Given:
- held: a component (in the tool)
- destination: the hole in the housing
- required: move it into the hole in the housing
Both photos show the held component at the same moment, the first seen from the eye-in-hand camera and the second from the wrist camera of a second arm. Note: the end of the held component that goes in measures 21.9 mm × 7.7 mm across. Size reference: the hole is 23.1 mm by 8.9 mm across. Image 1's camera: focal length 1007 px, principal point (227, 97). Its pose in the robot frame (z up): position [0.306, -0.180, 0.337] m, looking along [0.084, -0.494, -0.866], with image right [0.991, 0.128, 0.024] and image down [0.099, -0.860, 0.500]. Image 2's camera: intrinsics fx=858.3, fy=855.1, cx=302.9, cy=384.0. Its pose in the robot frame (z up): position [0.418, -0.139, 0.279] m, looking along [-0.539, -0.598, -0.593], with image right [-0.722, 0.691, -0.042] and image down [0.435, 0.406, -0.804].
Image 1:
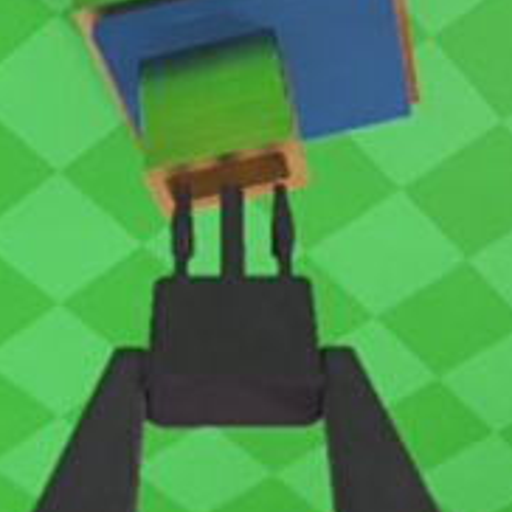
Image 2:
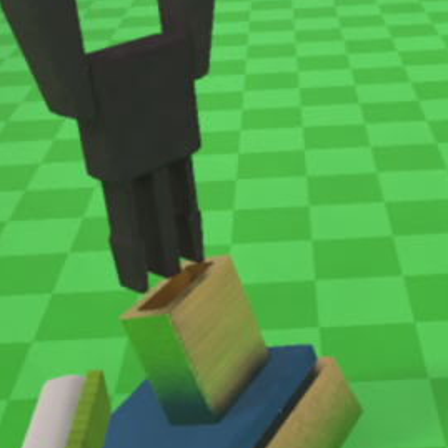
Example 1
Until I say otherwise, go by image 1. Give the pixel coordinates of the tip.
(232, 200)
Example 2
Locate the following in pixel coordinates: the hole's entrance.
(227, 178)
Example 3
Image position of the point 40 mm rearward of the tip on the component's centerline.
(233, 359)
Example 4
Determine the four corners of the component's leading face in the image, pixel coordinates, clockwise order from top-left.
(178, 183), (285, 182), (284, 216), (179, 217)
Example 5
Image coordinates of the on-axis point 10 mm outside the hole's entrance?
(233, 221)
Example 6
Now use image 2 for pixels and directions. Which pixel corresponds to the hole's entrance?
(176, 285)
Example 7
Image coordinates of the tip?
(163, 272)
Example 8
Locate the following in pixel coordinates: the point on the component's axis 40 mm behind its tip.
(136, 95)
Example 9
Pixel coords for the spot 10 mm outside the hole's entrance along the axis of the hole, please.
(159, 246)
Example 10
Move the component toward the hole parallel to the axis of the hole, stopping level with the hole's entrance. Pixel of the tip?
(169, 286)
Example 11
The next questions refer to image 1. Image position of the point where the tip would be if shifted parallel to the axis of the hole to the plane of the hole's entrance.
(230, 185)
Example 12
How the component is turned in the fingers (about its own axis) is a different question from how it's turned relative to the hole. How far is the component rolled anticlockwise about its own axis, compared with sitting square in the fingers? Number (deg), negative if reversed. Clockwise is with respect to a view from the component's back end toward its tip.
0
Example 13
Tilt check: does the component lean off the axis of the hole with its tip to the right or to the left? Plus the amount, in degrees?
Right, 4 deg
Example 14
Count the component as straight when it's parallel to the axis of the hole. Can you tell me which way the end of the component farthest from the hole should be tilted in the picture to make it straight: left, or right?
Right
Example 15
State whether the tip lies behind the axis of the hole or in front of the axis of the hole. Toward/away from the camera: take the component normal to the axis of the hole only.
Behind
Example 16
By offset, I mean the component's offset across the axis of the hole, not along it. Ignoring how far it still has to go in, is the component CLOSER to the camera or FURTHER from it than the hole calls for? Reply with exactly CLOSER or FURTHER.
FURTHER
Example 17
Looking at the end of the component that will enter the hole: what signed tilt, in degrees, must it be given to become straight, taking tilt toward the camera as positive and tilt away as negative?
16°
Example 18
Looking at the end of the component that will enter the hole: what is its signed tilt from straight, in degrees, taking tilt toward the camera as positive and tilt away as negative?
-16°
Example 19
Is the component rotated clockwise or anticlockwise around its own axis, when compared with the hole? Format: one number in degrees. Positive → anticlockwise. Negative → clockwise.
-14
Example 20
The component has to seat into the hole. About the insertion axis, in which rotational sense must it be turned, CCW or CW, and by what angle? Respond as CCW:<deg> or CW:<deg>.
CCW:14
